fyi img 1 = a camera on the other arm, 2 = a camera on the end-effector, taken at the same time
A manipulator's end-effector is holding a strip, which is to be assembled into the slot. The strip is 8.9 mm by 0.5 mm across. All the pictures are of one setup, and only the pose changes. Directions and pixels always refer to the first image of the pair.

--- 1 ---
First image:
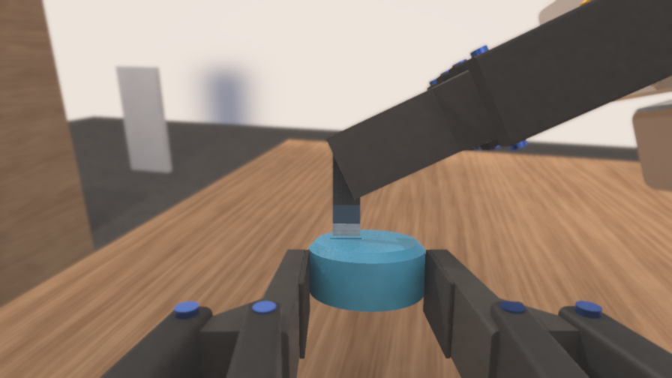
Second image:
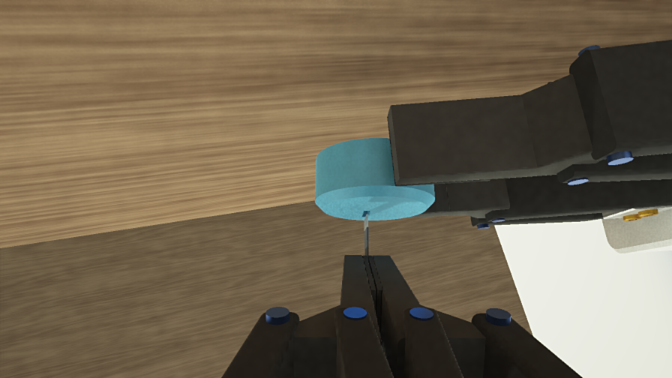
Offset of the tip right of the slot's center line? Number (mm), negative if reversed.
0

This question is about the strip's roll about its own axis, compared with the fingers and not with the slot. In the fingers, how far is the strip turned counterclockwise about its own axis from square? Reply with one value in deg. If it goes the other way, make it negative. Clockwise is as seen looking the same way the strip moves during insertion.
0.0

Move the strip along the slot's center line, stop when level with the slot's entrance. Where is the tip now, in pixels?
(346, 238)

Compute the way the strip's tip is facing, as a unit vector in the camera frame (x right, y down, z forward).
[0.00, 1.00, 0.10]

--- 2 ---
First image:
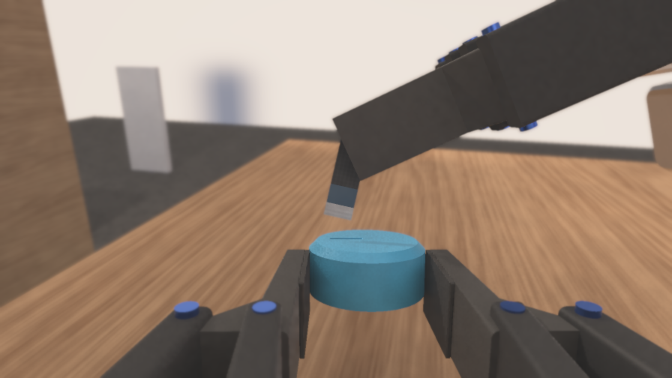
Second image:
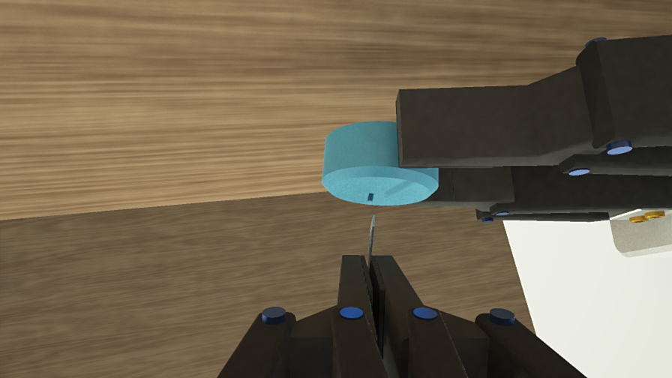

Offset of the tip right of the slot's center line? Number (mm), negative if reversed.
-3

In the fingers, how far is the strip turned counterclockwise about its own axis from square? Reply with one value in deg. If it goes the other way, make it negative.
-0.4

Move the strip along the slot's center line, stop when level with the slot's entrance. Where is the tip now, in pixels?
(337, 239)

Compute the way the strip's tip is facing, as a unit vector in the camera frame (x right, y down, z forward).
[-0.22, 0.97, 0.04]

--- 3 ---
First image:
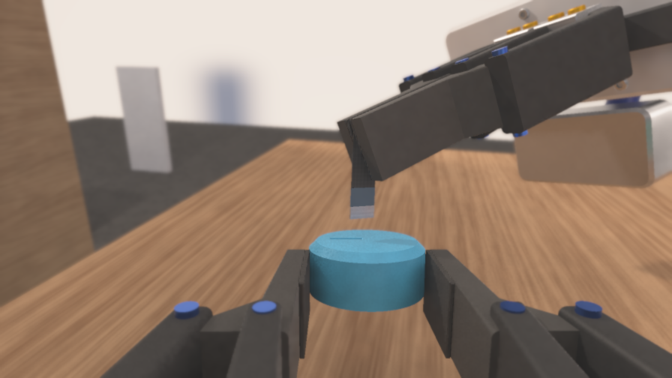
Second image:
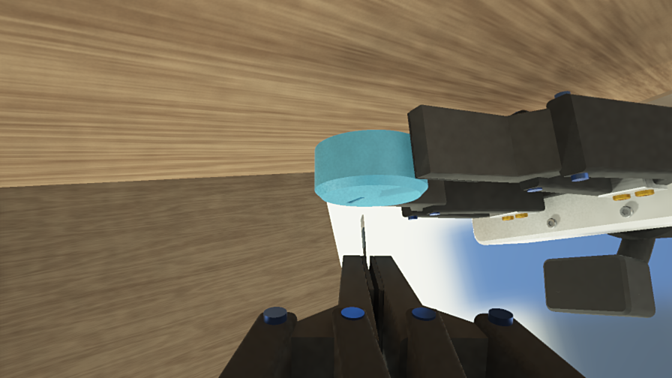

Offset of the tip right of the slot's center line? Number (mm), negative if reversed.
5

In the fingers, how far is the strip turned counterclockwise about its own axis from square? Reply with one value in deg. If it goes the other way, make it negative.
0.8

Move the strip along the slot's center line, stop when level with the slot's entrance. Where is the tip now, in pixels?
(361, 237)

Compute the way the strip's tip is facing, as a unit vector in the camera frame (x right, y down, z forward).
[-0.04, 0.99, 0.13]
